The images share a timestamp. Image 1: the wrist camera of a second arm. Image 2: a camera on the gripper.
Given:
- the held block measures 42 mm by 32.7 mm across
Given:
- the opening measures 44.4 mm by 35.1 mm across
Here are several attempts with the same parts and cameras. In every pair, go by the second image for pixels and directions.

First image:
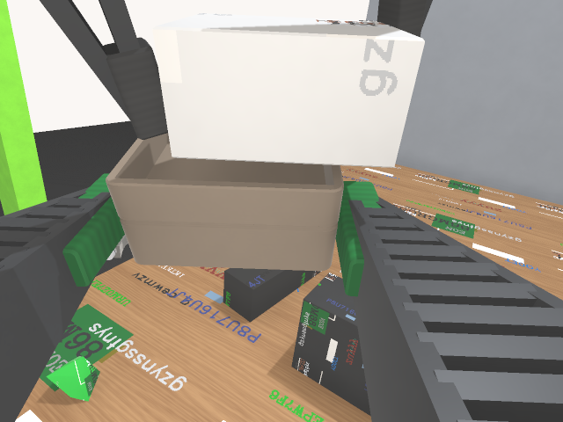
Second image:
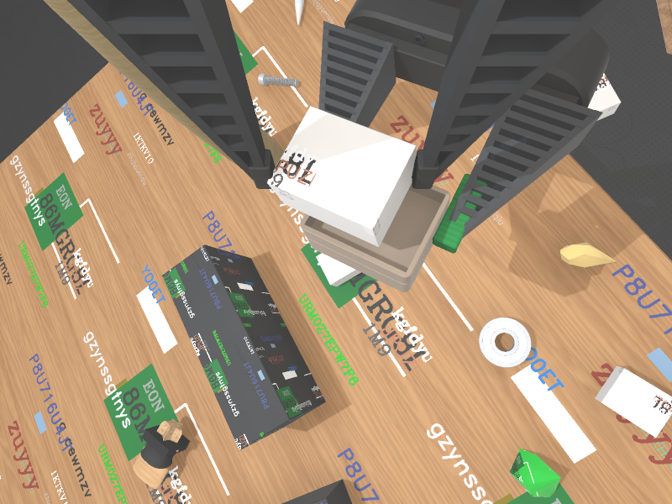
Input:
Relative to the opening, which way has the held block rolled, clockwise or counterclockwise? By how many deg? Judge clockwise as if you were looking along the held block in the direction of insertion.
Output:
0°

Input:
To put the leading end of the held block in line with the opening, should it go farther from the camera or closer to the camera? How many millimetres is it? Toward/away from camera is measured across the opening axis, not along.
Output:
Closer, 8.9 mm

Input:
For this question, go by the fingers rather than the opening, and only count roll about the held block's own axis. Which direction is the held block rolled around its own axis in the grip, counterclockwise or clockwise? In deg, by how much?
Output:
Clockwise, 28°

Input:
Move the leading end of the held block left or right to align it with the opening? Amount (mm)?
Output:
Right, 8.0 mm
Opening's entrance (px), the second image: (374, 209)

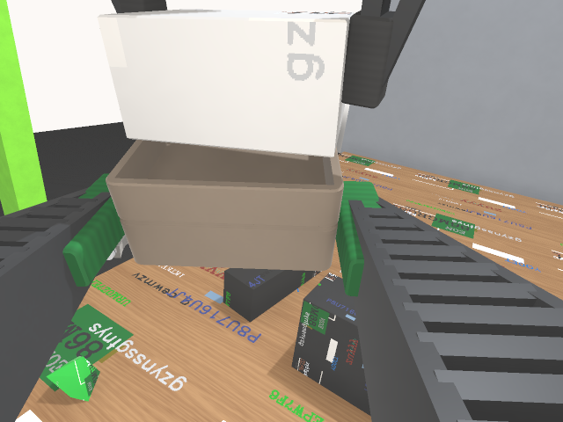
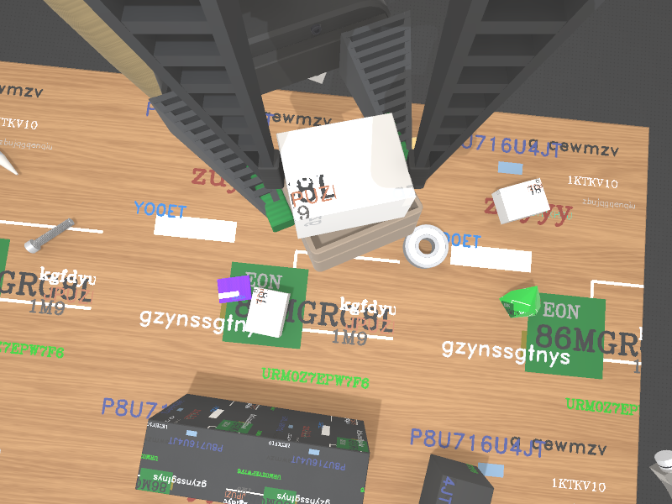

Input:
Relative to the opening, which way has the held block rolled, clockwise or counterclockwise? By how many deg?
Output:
Clockwise, 10°

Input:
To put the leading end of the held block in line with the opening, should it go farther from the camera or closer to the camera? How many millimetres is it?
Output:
Farther, 1.6 mm

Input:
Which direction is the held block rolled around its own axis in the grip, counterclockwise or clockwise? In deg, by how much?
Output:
Counterclockwise, 13°

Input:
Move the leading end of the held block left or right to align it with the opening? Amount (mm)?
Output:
Right, 3.1 mm
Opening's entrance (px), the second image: (349, 191)

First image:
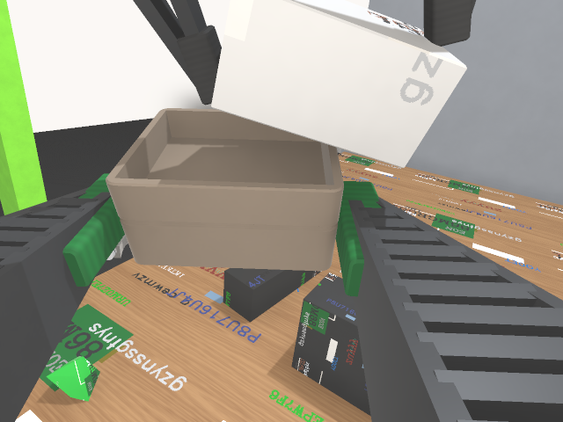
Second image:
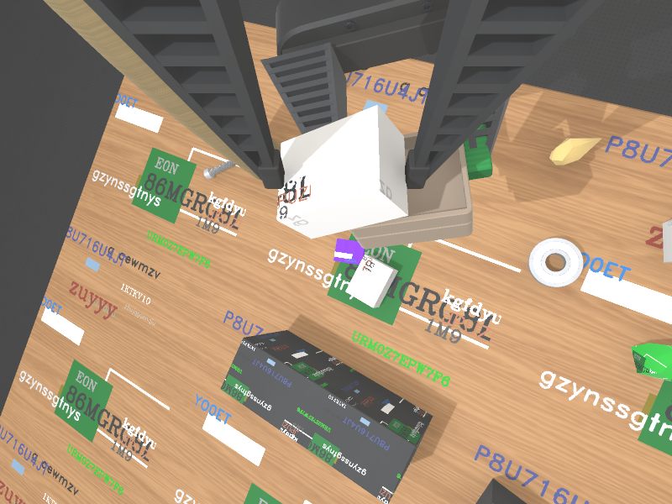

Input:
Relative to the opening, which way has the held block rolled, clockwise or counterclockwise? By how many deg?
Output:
Clockwise, 2°

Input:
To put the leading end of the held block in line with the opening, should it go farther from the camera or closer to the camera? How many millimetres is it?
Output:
Farther, 0.5 mm

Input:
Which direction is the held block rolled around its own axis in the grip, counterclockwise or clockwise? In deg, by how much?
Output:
0°

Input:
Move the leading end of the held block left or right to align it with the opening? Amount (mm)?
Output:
Right, 18.8 mm
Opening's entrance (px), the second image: (403, 176)

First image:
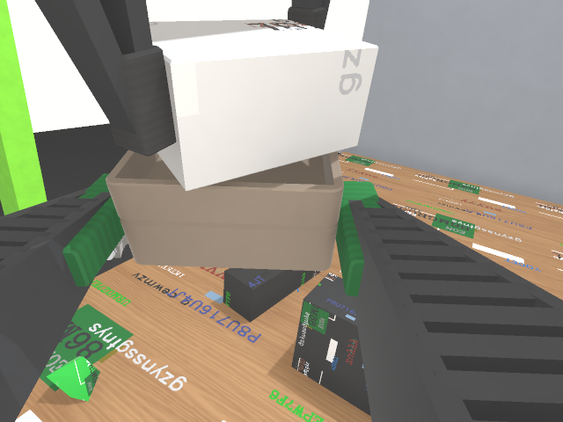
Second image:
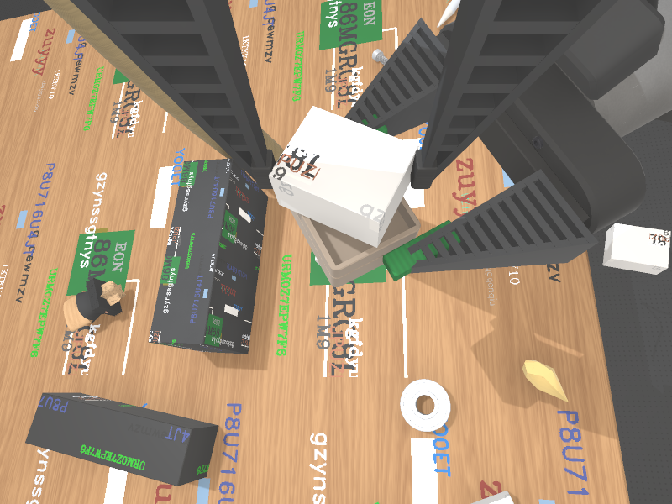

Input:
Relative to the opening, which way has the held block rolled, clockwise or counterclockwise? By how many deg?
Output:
Counterclockwise, 35°

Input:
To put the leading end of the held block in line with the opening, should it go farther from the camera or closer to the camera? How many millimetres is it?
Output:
Closer, 2.1 mm

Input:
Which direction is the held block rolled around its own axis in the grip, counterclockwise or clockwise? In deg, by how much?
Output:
Clockwise, 27°

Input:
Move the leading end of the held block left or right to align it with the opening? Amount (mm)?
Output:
Right, 1.2 mm
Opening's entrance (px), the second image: (348, 198)

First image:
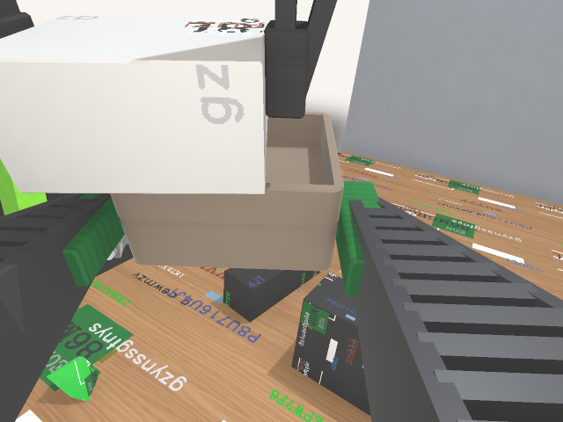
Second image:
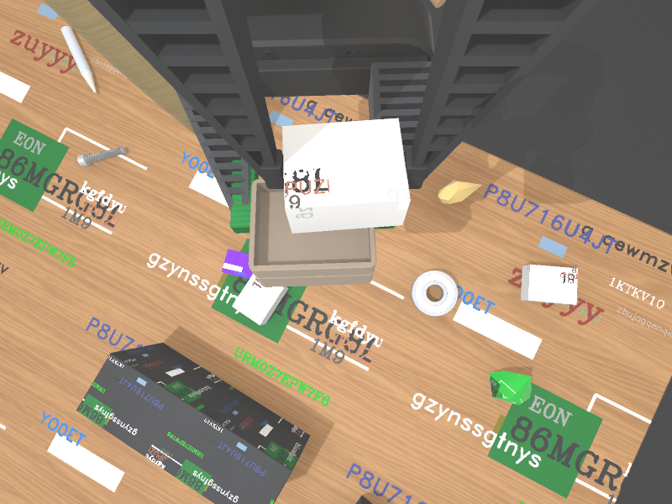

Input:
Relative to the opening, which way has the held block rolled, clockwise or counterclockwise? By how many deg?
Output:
Counterclockwise, 3°

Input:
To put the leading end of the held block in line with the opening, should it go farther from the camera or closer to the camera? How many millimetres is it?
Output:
Closer, 10.3 mm

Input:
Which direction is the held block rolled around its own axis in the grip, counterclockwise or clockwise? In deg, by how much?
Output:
Counterclockwise, 5°

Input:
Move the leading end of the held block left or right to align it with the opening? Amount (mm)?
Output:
Left, 13.4 mm
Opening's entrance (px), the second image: (312, 221)
